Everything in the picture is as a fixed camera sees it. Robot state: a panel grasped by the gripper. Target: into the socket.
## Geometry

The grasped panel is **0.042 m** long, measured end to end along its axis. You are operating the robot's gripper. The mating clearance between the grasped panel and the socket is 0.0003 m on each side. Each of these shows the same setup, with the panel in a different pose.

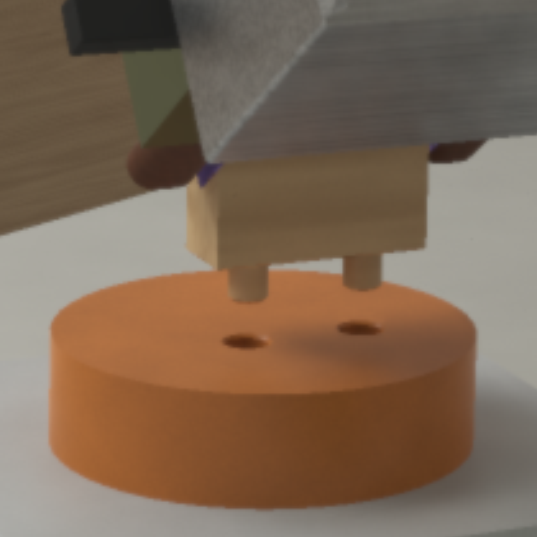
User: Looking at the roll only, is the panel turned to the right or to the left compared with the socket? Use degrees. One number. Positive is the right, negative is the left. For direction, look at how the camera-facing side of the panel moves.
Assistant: 0.0

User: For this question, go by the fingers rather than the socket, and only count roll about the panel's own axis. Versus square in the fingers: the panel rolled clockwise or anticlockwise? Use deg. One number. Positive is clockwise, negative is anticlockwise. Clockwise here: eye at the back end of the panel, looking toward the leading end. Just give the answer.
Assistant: 0.0

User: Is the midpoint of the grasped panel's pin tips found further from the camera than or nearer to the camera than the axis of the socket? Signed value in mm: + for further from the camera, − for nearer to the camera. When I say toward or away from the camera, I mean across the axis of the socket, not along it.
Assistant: 0
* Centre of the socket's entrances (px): [304, 334]
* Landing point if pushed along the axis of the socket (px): [304, 334]
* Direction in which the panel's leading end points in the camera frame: [-0.03, 0.99, 0.11]
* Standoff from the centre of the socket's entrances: 8 mm

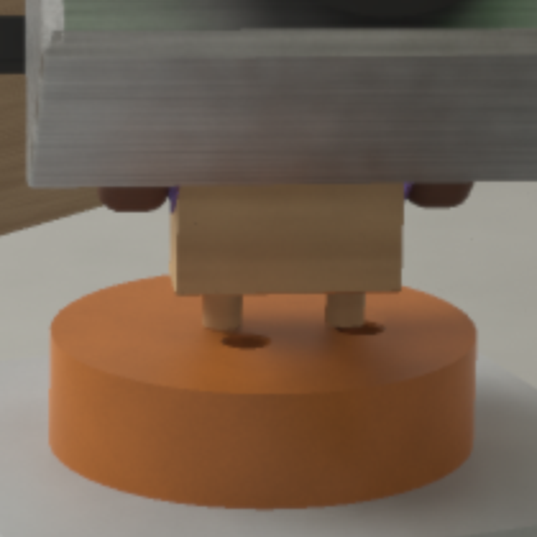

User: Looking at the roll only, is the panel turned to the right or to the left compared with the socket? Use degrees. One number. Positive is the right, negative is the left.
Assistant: -16.8

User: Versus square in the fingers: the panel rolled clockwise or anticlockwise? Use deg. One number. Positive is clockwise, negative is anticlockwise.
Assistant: 0.0

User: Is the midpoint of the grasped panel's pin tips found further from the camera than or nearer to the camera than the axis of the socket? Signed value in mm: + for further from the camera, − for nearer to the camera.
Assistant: 5
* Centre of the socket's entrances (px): [304, 334]
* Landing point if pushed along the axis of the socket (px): [283, 326]
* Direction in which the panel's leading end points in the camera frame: [-0.03, 0.99, 0.11]
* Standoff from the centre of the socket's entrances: 0 mm

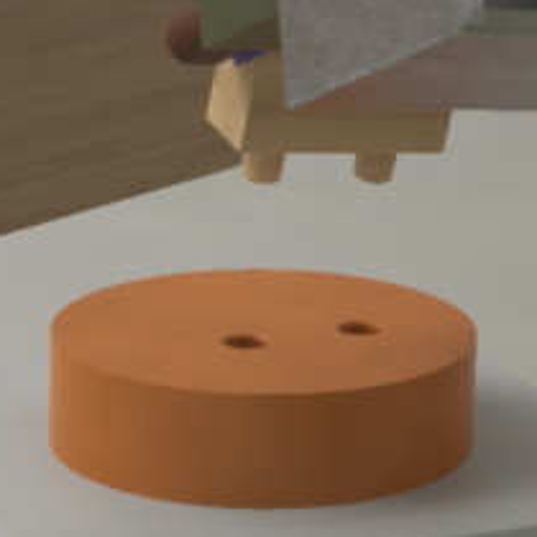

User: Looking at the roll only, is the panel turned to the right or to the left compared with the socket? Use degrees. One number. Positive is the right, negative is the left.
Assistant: 2.5

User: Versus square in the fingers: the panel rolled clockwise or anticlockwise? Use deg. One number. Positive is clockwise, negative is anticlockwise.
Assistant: 0.0

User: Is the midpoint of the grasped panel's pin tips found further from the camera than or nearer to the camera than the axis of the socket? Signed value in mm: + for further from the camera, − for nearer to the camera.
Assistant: -3
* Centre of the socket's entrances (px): [304, 334]
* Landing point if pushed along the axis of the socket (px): [312, 340]
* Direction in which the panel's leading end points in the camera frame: [-0.21, 0.95, 0.24]
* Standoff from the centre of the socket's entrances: 31 mm

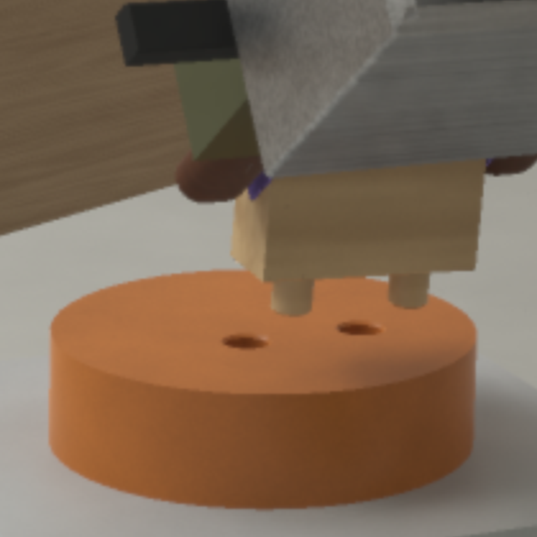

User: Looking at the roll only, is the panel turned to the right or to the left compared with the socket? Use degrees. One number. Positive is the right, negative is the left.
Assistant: 0.0

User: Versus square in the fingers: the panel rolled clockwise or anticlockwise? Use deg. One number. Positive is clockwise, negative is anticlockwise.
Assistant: 0.1

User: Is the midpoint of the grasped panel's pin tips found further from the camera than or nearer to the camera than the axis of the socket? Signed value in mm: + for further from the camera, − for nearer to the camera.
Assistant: -16
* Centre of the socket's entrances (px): [304, 334]
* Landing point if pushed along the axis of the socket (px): [347, 362]
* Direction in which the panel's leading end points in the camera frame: [-0.09, 0.99, 0.13]
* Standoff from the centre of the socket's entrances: 10 mm
